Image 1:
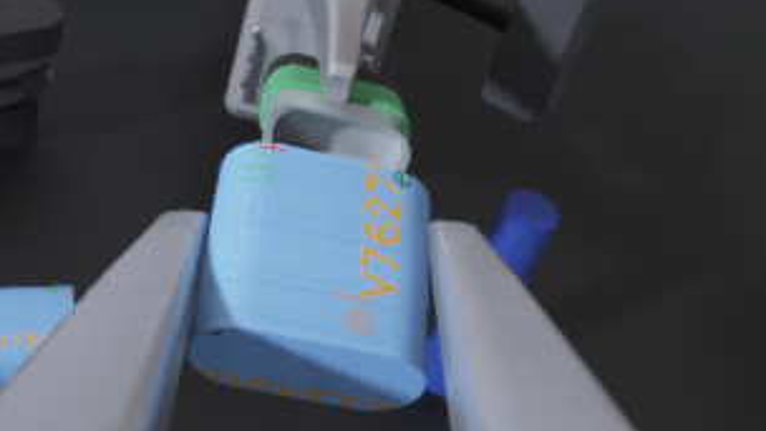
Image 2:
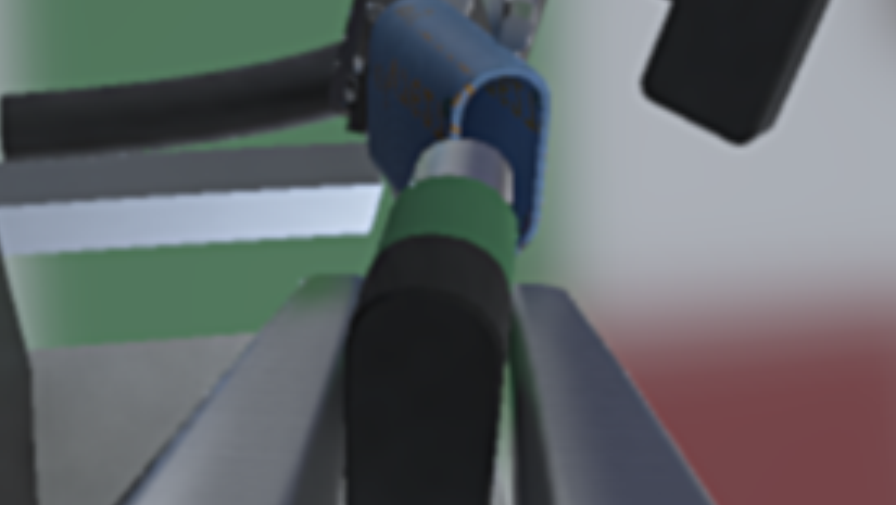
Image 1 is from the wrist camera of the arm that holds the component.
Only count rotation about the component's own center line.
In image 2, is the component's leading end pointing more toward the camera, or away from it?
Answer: Toward
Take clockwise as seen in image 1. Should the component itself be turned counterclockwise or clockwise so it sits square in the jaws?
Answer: Counterclockwise
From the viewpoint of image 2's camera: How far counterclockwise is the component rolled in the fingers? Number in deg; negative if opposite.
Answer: 13
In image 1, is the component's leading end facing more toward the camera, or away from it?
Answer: Away
